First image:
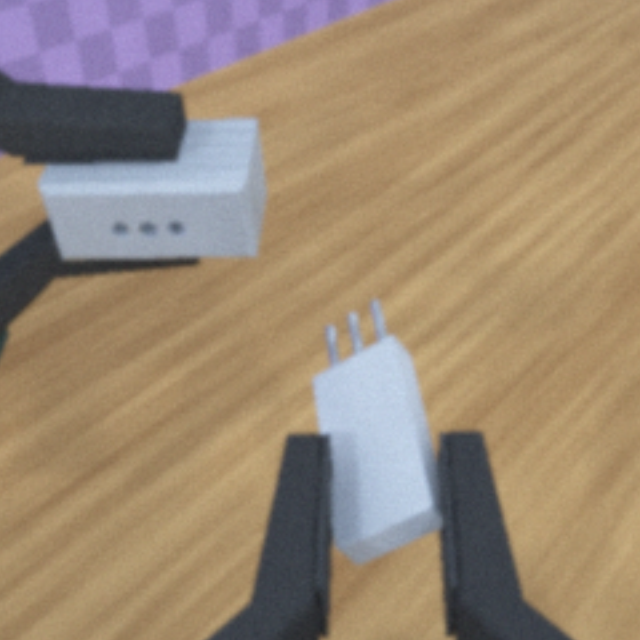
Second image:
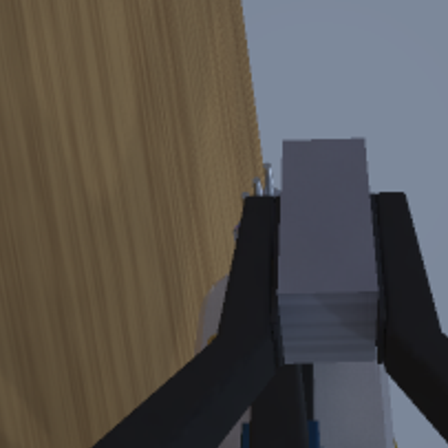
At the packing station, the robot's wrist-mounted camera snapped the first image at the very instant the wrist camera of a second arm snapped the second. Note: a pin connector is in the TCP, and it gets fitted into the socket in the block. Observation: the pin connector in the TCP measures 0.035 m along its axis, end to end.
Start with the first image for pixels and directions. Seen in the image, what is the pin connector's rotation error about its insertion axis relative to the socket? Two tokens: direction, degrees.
anticlockwise 30
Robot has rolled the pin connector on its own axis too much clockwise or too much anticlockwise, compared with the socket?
anticlockwise
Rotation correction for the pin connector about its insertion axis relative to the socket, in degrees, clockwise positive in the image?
+30
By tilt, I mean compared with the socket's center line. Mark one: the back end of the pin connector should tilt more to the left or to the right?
left
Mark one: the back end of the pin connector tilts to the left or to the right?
right
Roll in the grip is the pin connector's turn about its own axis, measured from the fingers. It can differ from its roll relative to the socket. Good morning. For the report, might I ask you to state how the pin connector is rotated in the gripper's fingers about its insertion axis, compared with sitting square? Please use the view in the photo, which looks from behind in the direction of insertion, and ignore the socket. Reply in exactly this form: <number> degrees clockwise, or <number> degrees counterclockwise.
29 degrees counterclockwise
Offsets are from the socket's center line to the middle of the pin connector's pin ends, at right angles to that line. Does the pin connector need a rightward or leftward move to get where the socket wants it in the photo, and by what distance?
Leftward, 27 mm
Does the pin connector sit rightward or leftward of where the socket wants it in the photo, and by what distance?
Rightward, 27 mm
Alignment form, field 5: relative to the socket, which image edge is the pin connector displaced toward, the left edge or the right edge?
Right edge
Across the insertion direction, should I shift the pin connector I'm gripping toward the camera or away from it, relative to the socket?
I should shift it toward the camera.
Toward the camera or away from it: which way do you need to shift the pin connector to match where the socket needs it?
Toward
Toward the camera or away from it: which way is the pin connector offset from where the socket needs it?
Away
